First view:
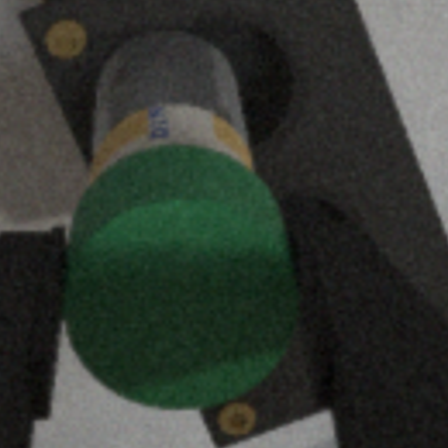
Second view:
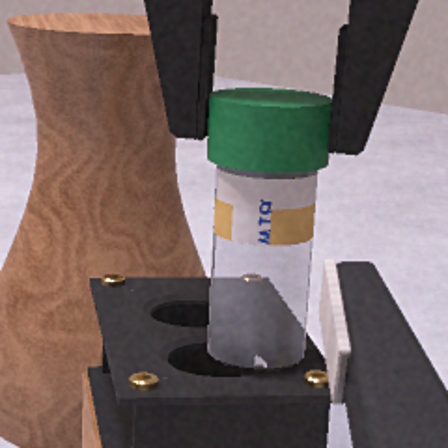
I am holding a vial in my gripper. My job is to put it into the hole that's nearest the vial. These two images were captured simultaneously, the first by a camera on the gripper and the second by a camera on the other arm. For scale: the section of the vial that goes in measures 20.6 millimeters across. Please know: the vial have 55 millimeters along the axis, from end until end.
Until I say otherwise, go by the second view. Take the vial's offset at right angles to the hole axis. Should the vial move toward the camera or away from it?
away
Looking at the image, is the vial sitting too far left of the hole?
No
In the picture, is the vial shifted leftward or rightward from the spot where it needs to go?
It's shifted rightward.
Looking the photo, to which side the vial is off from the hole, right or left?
Right
